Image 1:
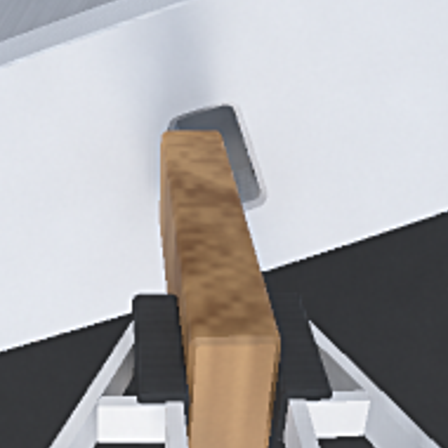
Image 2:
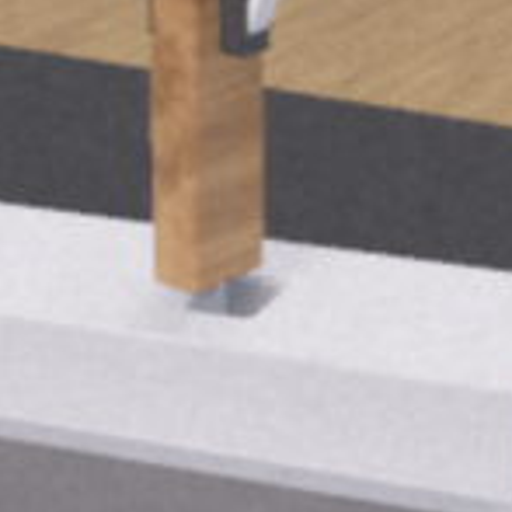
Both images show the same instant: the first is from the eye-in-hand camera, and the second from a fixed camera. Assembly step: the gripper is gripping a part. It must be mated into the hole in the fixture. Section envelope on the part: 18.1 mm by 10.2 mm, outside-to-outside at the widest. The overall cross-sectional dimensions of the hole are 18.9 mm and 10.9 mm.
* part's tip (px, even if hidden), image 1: (189, 178)
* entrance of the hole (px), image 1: (218, 162)
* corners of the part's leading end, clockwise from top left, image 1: (165, 133), (217, 133), (212, 221), (162, 221)
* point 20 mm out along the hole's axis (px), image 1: (231, 212)
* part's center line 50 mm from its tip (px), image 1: (221, 349)
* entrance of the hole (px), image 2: (237, 294)
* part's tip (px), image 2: (208, 275)
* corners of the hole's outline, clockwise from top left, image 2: (187, 308), (228, 273), (287, 282), (247, 316)
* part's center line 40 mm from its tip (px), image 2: (207, 58)
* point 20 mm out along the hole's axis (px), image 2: (238, 186)
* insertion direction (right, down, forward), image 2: [0.06, 0.94, 0.34]
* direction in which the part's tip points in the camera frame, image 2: [0.08, 0.93, 0.37]
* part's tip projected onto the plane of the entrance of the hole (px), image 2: (208, 290)
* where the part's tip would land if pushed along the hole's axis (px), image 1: (188, 171)
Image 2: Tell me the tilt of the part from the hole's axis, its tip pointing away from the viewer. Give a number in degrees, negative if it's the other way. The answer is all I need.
+2
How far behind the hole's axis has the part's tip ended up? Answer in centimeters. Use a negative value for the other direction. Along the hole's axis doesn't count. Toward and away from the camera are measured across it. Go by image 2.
+0.2
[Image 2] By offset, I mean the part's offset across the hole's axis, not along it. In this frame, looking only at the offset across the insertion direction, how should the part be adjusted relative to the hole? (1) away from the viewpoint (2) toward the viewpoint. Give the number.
2
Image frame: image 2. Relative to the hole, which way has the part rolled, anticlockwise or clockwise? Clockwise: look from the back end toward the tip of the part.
clockwise
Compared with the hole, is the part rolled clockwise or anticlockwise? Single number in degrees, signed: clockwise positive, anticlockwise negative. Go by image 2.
+20
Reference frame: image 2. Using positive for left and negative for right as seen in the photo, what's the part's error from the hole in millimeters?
+5 mm
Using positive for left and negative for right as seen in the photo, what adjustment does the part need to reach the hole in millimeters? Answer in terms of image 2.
-5 mm
